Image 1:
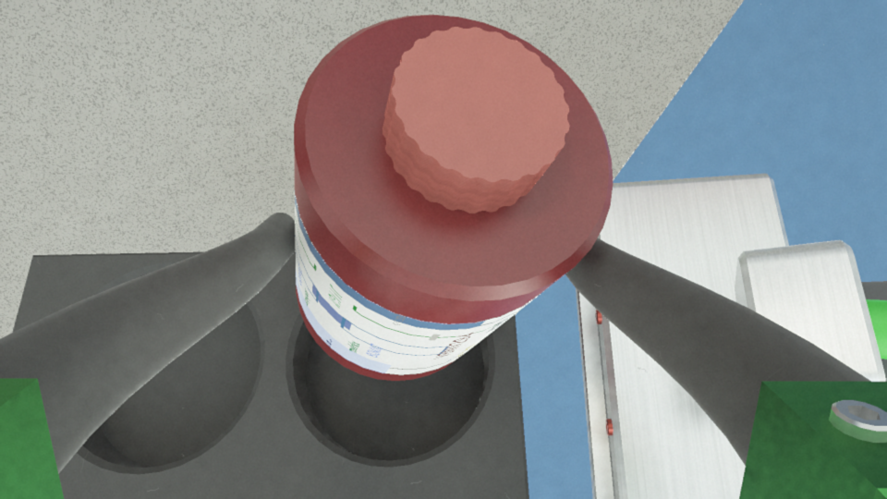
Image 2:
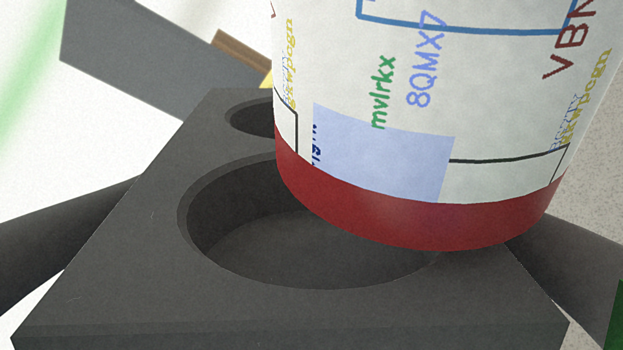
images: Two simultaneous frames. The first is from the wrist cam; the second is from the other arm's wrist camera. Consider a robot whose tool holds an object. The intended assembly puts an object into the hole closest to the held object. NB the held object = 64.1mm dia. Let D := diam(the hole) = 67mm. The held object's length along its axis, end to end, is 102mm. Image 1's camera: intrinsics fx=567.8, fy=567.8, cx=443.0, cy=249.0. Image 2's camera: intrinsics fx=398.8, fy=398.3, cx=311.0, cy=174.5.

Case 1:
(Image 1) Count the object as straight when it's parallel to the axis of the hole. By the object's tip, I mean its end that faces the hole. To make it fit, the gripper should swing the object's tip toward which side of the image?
Right

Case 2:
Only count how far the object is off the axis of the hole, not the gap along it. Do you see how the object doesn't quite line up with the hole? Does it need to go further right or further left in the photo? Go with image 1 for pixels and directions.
It needs to go further left.

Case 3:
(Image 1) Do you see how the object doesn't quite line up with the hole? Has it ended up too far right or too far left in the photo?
It's ended up too far right.

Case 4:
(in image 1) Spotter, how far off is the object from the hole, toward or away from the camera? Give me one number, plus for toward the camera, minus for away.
-20.2 mm
